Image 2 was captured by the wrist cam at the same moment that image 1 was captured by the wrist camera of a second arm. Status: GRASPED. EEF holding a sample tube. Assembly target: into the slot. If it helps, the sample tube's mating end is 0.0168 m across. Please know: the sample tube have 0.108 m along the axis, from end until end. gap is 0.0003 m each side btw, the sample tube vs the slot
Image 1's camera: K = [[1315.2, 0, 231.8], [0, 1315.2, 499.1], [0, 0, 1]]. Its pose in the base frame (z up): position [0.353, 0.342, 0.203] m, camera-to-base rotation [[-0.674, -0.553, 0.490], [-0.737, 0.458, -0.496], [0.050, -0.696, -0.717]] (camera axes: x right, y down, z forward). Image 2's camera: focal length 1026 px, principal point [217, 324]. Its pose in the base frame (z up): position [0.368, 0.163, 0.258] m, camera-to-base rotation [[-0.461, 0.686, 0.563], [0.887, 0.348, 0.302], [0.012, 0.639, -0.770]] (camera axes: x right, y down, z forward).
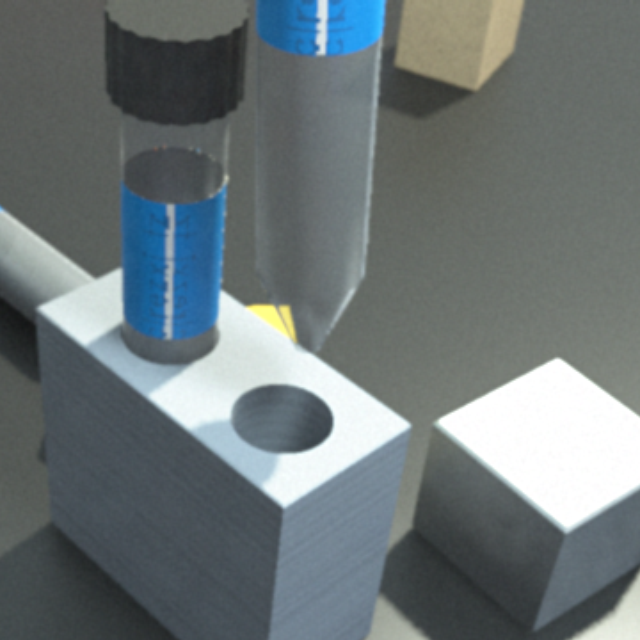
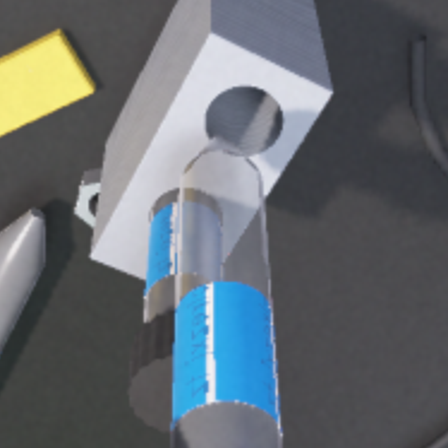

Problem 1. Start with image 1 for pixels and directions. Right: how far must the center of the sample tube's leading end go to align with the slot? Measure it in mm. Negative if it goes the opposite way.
-2.8

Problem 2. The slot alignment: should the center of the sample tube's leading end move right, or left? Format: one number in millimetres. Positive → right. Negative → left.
-2.8

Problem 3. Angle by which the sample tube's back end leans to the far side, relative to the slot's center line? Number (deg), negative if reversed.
1

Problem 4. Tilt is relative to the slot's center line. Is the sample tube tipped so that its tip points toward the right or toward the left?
Its tip points toward the right.

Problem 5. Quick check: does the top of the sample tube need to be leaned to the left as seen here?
No.

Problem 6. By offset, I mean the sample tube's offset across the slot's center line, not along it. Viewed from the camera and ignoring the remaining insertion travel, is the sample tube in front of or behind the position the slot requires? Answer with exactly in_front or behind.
behind

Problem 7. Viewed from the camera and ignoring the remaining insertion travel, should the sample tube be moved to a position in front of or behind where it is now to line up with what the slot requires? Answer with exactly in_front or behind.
in_front
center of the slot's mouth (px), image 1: [282, 418]
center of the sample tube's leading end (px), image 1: [307, 345]
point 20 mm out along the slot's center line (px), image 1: [292, 322]
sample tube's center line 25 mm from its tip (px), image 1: [312, 212]
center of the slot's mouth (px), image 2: [243, 122]
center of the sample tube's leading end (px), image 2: [220, 143]
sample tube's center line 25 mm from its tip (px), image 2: [221, 216]
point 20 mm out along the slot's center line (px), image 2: [246, 169]
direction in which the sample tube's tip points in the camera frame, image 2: [-0.01, -0.69, 0.73]
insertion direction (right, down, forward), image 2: [-0.01, -0.64, 0.77]
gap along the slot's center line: 11.9 mm
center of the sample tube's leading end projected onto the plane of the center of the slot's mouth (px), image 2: [219, 116]
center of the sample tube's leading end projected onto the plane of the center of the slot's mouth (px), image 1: [300, 400]
